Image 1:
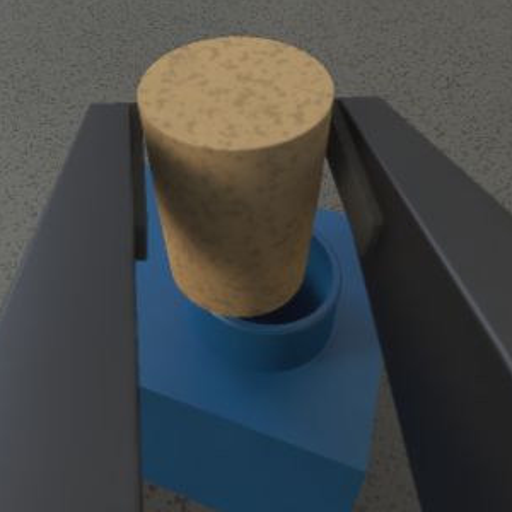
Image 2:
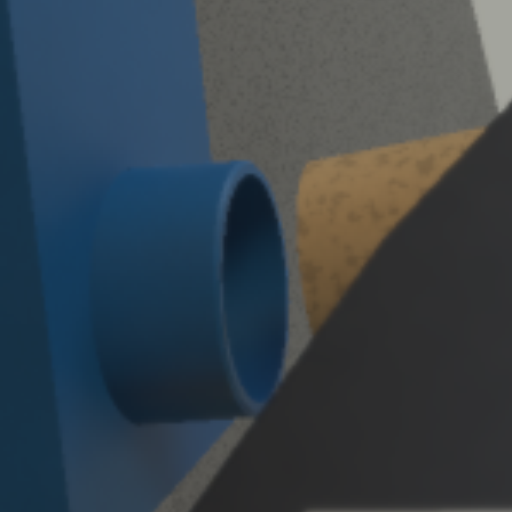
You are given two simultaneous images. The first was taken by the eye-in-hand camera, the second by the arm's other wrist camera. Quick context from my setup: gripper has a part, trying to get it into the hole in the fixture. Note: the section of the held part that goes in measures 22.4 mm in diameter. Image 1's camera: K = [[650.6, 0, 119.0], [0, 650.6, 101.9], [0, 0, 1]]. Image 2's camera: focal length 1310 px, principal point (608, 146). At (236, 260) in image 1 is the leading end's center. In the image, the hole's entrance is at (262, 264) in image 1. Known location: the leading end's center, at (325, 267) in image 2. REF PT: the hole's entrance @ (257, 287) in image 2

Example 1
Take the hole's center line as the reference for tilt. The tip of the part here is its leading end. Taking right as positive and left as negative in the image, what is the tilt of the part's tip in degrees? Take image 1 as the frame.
3.1°

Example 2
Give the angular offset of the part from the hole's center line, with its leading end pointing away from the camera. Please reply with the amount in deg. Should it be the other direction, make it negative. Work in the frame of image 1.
-1.6

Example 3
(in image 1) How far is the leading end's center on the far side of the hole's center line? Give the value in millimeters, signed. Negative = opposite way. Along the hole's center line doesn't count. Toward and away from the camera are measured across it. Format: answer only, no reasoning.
-6

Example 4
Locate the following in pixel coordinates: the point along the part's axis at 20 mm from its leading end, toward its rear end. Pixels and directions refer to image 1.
(234, 162)

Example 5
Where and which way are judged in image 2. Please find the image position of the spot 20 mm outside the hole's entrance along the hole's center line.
(459, 273)

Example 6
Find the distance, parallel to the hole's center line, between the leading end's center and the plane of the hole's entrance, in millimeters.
9 mm

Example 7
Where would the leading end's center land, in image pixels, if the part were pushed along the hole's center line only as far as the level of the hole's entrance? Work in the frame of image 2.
(234, 274)

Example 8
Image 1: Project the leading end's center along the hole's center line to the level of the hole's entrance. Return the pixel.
(234, 293)
